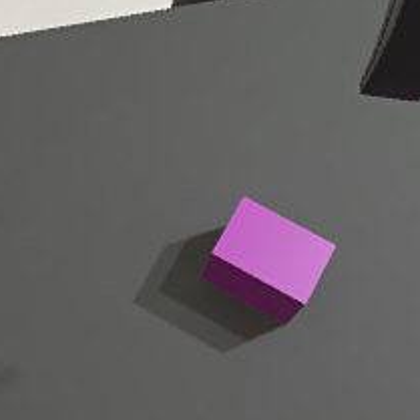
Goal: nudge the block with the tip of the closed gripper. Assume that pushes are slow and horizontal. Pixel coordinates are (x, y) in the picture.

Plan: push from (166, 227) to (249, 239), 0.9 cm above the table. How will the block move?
It slides, and turns clockwise by about 25° (seen from above).
